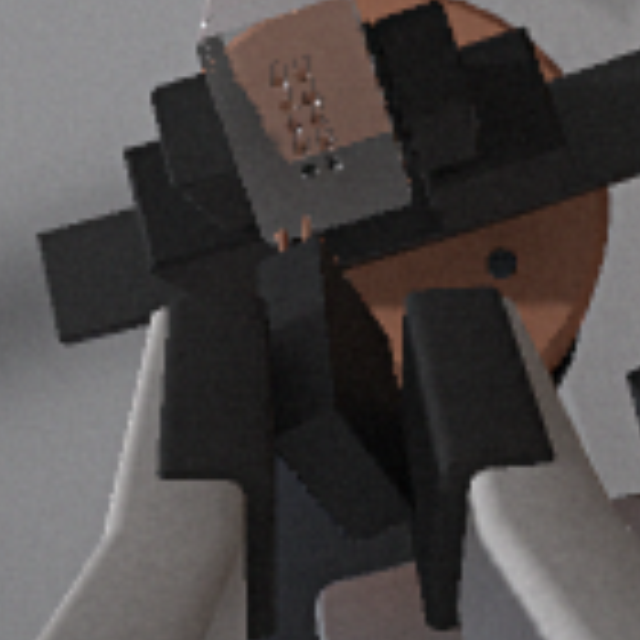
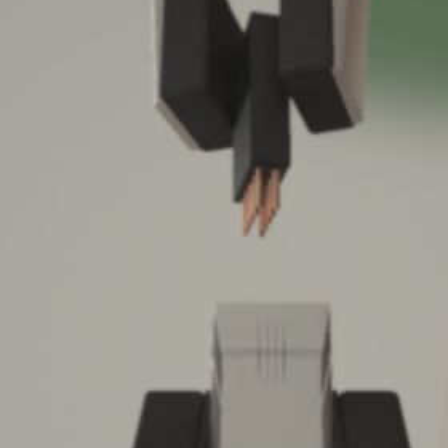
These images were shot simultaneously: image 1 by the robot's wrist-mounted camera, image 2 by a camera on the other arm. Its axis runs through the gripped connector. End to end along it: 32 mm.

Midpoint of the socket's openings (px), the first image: [306, 124]
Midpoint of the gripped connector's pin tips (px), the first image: [321, 266]
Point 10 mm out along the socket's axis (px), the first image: [308, 159]
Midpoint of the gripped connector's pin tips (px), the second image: [260, 222]
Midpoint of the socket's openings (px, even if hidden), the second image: [271, 335]
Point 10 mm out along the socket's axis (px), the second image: [271, 276]
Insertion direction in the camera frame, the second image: [-0.01, 0.93, -0.36]
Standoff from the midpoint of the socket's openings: 14.5 mm
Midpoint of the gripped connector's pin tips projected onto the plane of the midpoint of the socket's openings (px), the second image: [259, 310]
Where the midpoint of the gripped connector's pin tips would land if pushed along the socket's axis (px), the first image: [316, 207]
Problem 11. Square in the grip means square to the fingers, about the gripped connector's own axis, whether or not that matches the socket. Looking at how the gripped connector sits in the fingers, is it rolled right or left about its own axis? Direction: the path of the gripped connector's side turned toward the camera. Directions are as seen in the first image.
Left
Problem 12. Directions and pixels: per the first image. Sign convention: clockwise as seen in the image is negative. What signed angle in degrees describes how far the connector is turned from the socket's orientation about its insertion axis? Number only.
13
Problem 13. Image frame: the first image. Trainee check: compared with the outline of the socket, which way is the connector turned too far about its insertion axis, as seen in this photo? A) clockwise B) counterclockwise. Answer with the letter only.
B
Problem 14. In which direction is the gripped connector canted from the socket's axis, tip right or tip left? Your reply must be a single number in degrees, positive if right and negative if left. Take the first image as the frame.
-1
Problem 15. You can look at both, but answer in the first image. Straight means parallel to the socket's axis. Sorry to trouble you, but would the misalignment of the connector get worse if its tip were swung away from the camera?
No
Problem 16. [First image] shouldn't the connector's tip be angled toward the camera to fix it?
no
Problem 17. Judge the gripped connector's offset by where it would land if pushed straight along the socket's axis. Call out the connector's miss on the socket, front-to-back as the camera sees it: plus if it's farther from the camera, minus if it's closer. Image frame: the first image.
+9.5 mm
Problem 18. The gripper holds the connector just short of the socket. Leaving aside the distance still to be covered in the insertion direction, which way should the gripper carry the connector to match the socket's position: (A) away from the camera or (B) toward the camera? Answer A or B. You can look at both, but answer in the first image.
B
